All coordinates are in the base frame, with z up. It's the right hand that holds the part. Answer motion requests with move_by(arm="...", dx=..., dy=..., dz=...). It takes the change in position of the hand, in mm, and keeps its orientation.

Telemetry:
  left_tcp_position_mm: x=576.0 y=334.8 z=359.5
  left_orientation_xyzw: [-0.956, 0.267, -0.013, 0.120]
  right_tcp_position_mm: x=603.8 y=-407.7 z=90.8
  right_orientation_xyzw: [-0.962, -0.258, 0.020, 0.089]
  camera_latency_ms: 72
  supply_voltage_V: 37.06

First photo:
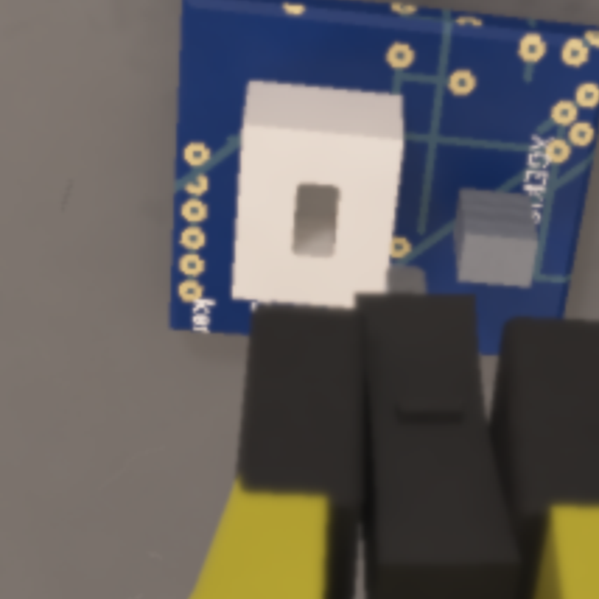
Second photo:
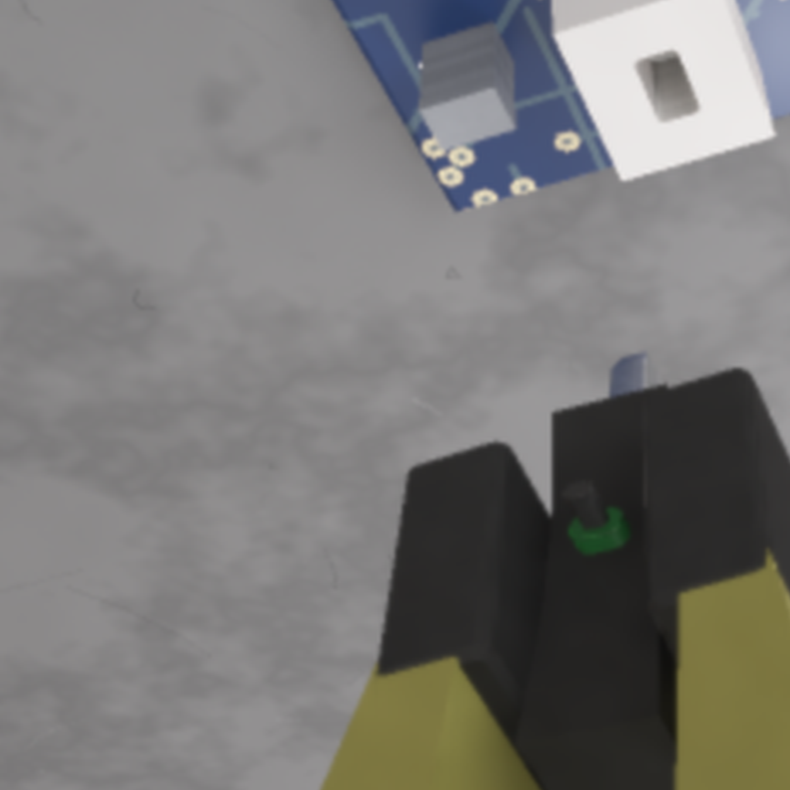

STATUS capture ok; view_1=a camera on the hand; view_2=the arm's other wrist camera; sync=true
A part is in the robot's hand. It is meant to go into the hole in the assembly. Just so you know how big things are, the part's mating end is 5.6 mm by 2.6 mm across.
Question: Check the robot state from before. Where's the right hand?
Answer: x=603.8 y=-407.7 z=90.8
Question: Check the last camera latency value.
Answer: 72 ms
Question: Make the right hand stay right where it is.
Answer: move_by(arm="right", dx=0.0, dy=0.0, dz=0.0)
